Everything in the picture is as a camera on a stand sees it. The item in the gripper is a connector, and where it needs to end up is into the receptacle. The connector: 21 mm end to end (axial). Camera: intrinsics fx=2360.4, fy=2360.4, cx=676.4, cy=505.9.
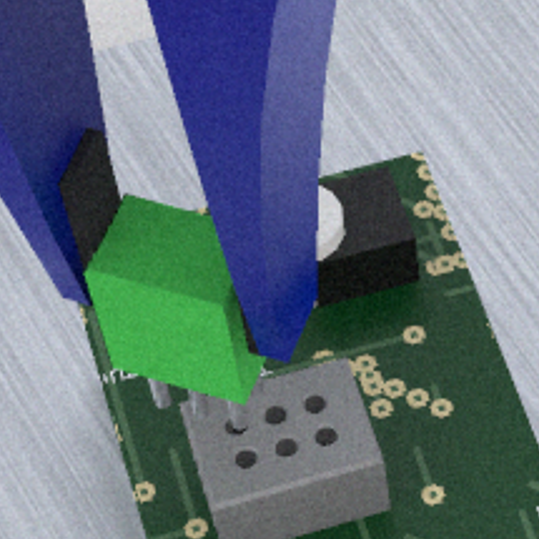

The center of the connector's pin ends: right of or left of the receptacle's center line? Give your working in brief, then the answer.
Tip at (209, 395), receptacle at (280, 430)
Gap along the axis ≈ 2.5 mm
Pushed straight in, it lands at (213, 411)
Its miss has a component of 61.5 px left
Scale that way ≈ 11.79 px/mm
Offset = 61.5 / 11.79 = 5.2 mm
Answer: left
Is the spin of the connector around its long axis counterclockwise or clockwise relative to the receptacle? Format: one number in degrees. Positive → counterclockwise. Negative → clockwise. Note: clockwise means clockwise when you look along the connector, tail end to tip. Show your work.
Across its tip, its midline runs from (165, 383) to (253, 407)
Matched to the receptacle, that would run from (163, 408) to (254, 382)
So it's rolled about 36° clockwise
Answer: -36
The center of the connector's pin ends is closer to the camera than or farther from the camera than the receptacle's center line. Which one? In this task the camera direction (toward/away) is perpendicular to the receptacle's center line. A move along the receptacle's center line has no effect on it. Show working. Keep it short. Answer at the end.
Tip at (209, 395), receptacle at (280, 430)
Gap along the axis ≈ 2.5 mm
Pushed straight in, it lands at (213, 411)
Its miss has a component of 31.6 px farther from the camera
Scale that way ≈ 9.66 px/mm
Offset = 31.6 / 9.66 = 3.3 mm
Answer: farther
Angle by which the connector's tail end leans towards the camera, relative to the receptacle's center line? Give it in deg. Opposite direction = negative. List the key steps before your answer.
Tip at (209, 395)
20 mm back along its center line: (176, 260)
If it were straight, that would be at (174, 252)
The difference has a component of 7.5 px closer to the camera
At about 10.19 px/mm, that's 7.5 / 10.19 = 0.7 mm
Its tail end leans asin(0.7 / 20) = 2° that way, so its tip points farther from the camera
Answer: 2
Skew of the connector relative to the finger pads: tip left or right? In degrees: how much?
1° right
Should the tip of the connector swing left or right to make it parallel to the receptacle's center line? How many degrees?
0°
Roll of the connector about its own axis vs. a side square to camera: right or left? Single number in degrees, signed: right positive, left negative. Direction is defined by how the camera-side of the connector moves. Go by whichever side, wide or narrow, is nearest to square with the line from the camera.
-33
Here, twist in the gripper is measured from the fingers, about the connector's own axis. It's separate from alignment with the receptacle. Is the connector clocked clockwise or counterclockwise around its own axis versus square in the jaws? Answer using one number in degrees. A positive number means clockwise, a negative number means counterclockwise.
0
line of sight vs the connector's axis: 33°
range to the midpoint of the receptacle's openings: 20.6 cm
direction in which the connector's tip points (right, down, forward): [-0.04, 0.49, 0.87]
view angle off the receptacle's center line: 34°
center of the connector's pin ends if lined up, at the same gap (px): (277, 413)
